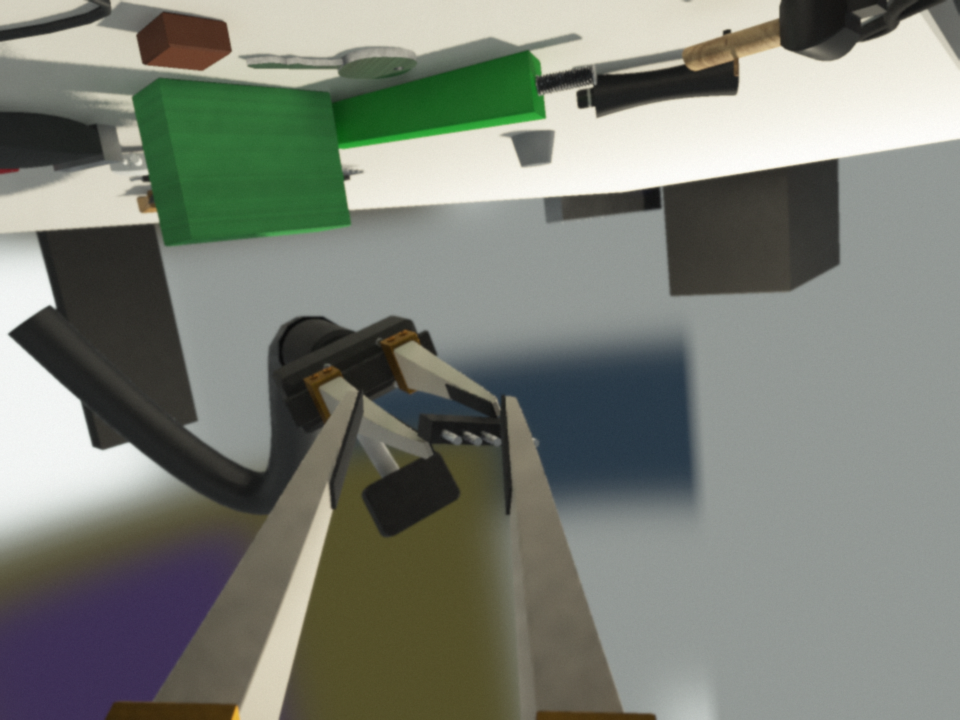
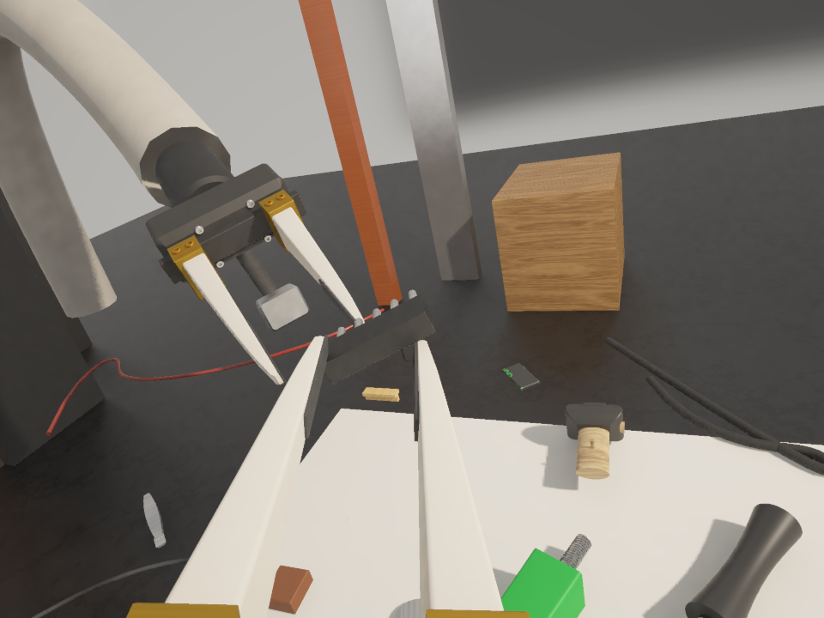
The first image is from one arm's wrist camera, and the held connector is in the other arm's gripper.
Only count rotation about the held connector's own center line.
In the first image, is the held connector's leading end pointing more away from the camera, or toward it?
toward
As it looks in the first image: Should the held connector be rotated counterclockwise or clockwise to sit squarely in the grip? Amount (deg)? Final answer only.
counterclockwise, 31°
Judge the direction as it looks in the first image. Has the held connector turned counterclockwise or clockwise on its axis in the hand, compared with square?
clockwise
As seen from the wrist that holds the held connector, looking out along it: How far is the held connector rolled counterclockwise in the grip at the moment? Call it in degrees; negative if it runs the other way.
+31
